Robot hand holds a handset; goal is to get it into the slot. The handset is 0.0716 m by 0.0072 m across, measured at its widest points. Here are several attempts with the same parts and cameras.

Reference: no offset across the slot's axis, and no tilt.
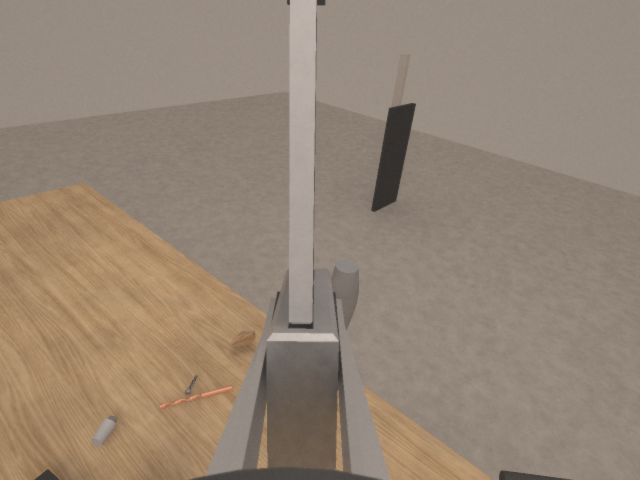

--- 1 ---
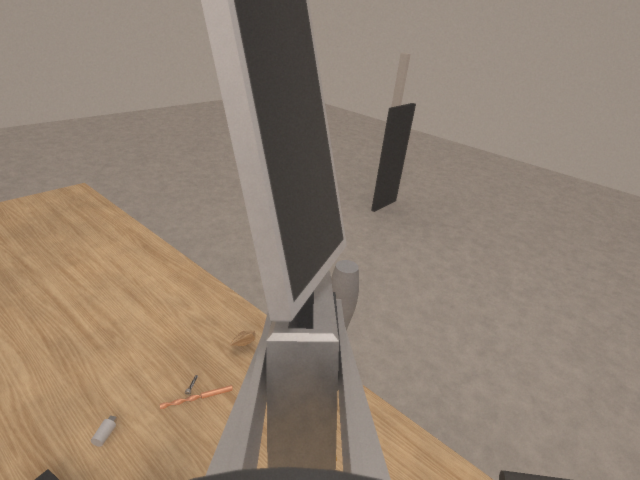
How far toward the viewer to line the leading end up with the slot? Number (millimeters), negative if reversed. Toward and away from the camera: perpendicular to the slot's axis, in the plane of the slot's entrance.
-4.4

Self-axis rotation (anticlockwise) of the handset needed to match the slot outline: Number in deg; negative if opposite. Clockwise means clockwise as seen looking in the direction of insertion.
+18
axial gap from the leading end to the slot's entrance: 7.5 mm

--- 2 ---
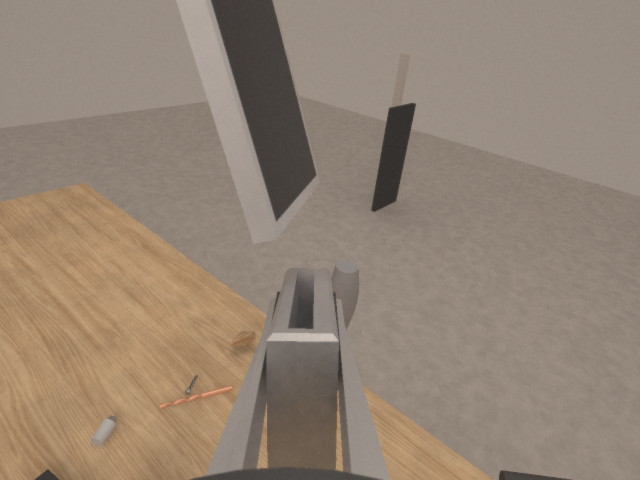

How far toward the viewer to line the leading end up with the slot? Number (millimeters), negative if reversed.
-6.5

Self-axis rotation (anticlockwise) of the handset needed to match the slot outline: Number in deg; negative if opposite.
+12
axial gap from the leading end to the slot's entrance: 34.1 mm

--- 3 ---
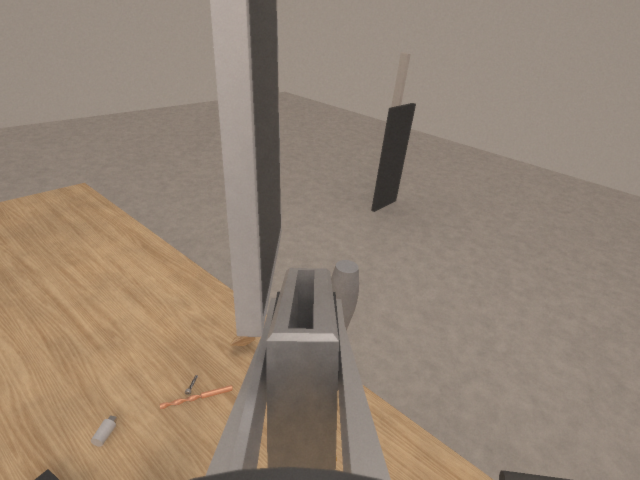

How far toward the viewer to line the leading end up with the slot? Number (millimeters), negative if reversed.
-9.7

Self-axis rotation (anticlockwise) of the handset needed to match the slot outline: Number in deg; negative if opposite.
0
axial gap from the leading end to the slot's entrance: 10.0 mm

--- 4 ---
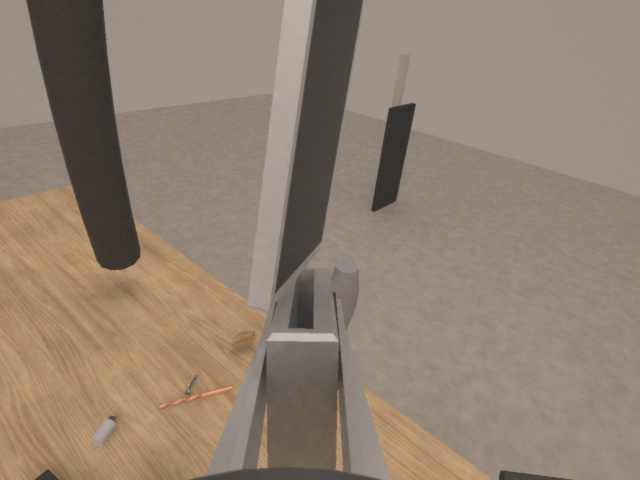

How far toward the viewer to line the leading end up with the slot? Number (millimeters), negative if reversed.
0.0

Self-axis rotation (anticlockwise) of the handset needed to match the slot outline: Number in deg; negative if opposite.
+13
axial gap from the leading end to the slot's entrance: 8.3 mm

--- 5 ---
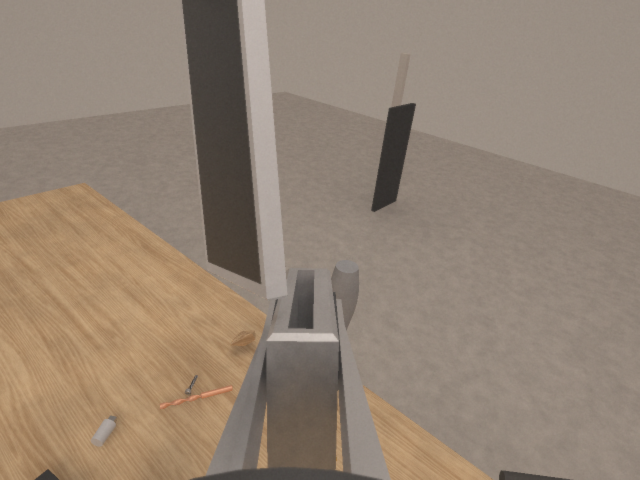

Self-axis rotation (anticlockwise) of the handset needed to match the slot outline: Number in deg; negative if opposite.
-30
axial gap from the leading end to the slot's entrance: 4.0 mm

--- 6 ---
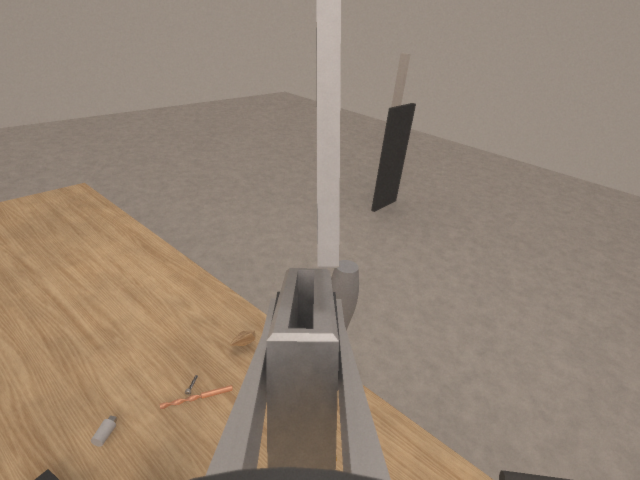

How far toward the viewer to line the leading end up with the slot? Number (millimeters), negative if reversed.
+11.7

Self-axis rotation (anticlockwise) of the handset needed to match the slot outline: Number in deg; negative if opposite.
0
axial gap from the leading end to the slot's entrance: 16.5 mm

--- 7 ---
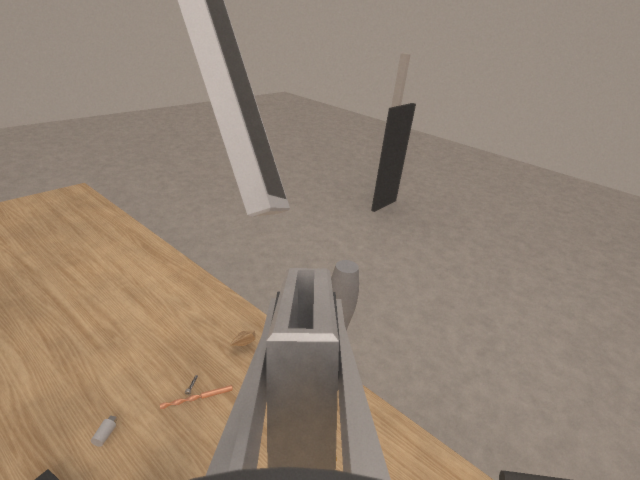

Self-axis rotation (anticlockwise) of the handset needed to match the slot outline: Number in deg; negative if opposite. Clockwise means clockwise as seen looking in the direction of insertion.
0
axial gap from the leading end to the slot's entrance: 31.8 mm
